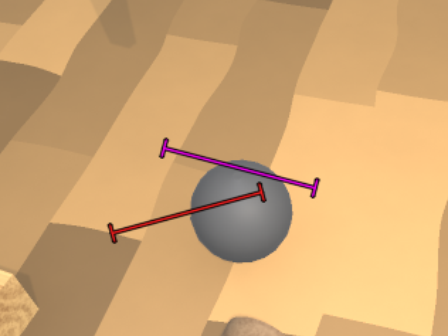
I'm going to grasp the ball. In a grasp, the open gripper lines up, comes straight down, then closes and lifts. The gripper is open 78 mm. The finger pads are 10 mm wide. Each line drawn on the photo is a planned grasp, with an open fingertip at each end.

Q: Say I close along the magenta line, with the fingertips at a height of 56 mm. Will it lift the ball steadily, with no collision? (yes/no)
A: no
